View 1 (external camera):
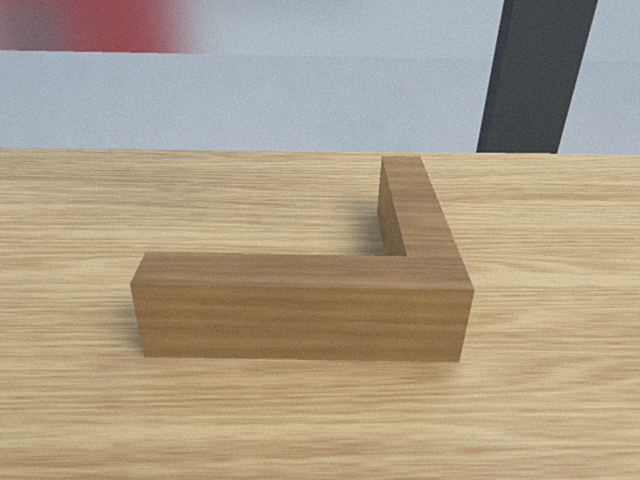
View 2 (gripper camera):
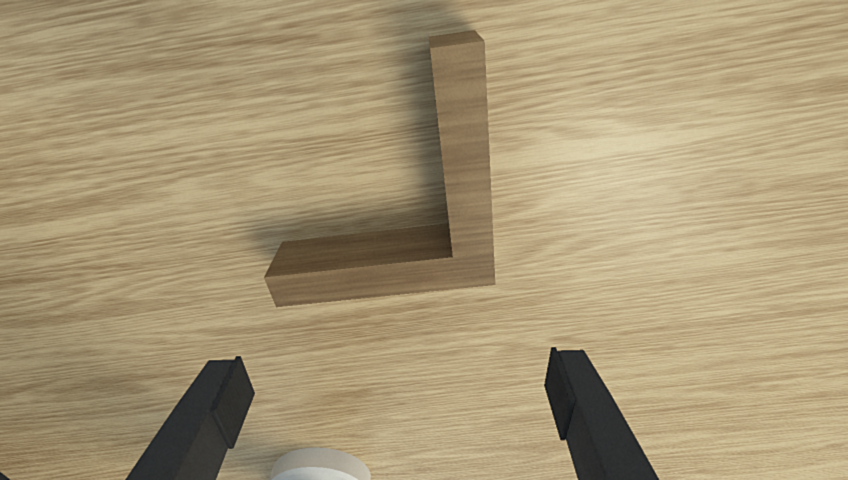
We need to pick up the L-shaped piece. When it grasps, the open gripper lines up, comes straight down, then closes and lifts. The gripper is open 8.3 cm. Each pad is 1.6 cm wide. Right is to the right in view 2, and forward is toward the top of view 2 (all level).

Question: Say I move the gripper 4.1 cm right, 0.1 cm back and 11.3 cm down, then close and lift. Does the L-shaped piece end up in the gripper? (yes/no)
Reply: yes
